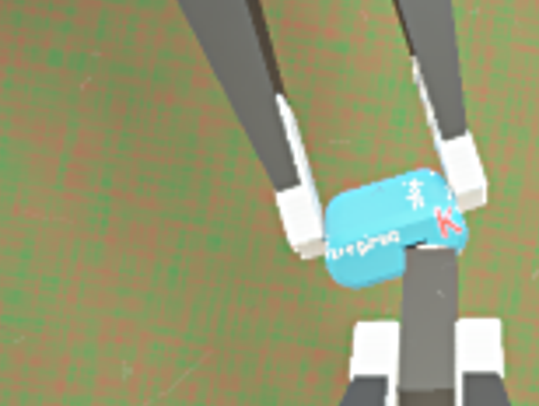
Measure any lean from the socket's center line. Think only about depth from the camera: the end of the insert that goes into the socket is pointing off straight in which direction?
Toward the camera

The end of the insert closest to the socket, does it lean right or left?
It leans right.

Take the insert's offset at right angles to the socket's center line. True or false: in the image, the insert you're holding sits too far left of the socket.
False

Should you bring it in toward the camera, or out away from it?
Out away from it
